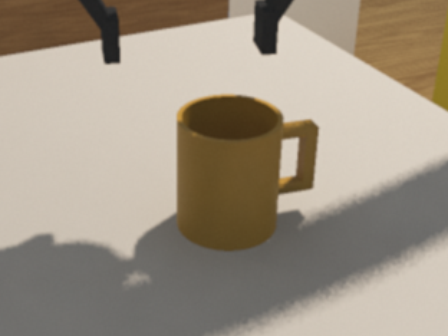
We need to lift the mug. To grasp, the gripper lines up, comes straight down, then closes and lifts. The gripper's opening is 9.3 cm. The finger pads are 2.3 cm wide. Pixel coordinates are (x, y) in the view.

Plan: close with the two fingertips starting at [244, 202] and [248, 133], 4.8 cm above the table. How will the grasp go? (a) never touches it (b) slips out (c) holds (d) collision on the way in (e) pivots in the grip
c
